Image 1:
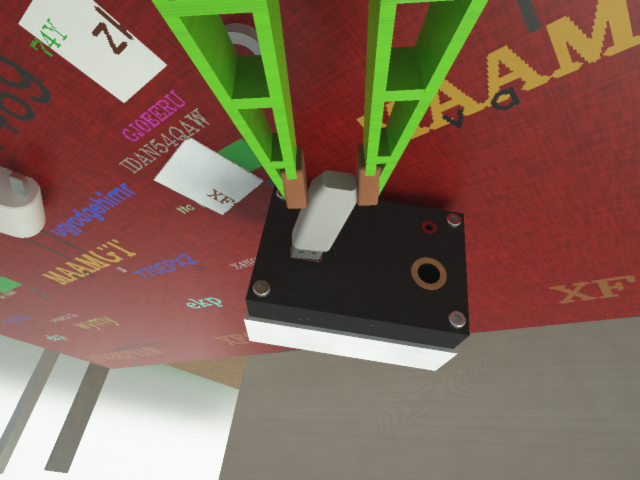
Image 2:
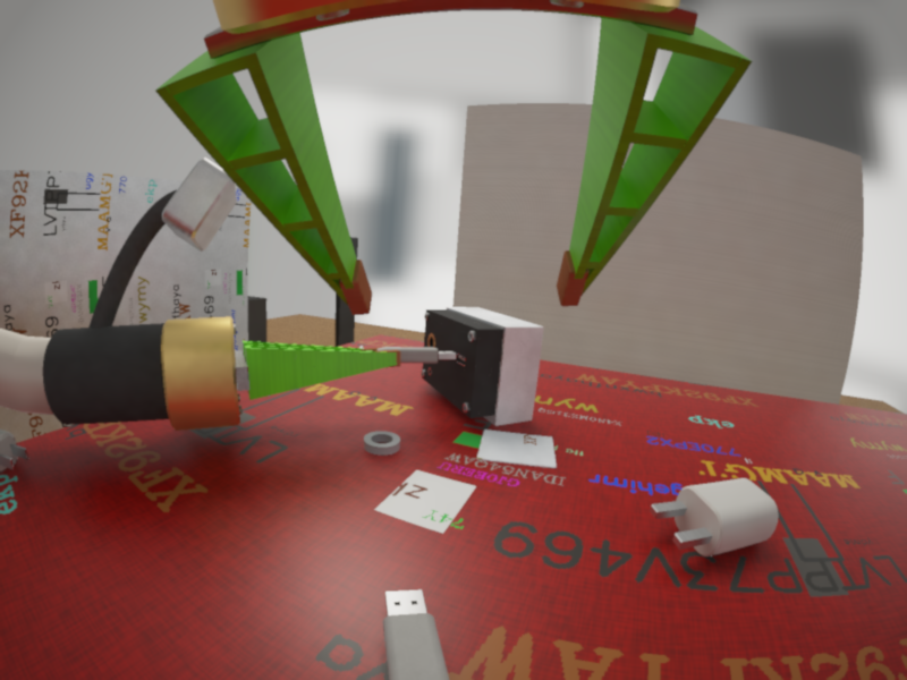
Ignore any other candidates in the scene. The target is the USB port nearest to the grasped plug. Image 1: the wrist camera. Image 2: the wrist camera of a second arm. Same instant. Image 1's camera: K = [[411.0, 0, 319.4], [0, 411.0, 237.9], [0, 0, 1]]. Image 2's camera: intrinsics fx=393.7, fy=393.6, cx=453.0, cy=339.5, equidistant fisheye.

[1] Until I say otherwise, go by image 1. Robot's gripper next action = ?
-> Swing the grasped plug's tail end 10° to the left, pivoting on its tip. Twist it 9° clockwise, as seen from its tail end. Move the grasped plug 0.7 mm to the right and 3.3 mm further from the camera. Then push it straight in.
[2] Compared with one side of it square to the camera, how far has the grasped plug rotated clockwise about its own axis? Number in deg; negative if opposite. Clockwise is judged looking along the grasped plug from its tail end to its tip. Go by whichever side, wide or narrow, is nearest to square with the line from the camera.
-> -22
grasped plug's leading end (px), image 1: (304, 253)
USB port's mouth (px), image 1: (306, 253)
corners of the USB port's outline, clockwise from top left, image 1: (292, 246), (321, 251), (320, 261), (290, 256)
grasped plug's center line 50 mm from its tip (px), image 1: (338, 182)
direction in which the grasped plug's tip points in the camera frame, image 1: [-0.24, 0.47, 0.85]
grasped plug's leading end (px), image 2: (453, 355)
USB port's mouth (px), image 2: (460, 359)
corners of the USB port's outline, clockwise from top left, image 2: (456, 353), (465, 358), (464, 365), (456, 360)
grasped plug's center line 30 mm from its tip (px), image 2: (409, 354)
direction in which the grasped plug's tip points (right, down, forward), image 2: [0.96, 0.02, 0.27]
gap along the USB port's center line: 5.8 mm
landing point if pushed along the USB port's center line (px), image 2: (461, 355)
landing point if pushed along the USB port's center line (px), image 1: (304, 260)
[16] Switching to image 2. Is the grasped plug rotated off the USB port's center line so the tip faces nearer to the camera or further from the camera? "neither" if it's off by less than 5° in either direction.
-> nearer
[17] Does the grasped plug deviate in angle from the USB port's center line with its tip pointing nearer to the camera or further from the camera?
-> nearer
